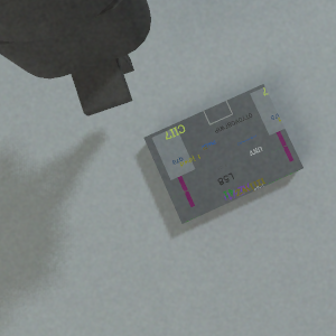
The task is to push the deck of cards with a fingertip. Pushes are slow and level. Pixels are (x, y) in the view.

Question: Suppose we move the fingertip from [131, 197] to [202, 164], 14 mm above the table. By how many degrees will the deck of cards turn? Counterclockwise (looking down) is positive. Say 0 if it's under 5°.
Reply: 0
